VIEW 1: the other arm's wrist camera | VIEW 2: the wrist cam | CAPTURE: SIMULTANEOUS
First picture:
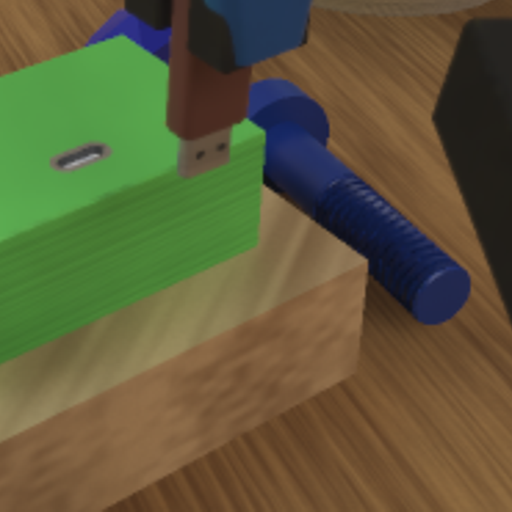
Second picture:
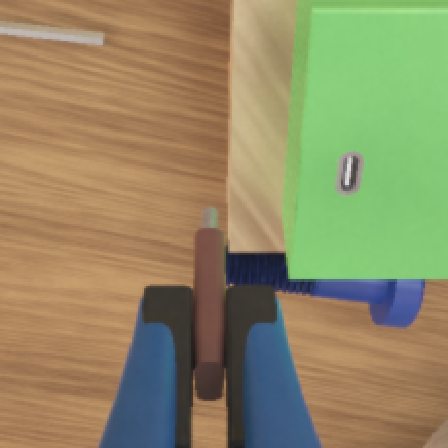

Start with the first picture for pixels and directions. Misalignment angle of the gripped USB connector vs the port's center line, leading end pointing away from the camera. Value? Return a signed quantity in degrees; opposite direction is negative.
-1
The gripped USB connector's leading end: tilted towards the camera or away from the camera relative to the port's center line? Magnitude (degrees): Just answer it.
1 degree towards
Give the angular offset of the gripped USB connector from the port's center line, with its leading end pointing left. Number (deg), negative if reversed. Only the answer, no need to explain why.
1
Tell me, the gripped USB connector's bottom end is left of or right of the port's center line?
right
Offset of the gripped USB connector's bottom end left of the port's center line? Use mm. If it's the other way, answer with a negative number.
-17.2
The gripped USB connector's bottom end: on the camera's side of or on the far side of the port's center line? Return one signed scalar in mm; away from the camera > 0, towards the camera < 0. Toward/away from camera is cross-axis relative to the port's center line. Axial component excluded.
-20.4
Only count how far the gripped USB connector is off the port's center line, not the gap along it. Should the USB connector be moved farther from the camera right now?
Yes
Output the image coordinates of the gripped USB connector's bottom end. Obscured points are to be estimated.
[202, 167]
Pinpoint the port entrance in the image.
[80, 156]
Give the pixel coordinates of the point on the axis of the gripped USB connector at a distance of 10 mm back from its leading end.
[207, 103]
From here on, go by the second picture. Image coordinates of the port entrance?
[349, 173]
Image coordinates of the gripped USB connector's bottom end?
[209, 223]
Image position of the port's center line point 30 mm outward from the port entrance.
[375, 286]
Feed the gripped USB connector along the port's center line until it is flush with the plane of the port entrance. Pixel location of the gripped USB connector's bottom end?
[209, 176]
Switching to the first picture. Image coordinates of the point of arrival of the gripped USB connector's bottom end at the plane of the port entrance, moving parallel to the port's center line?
[198, 251]
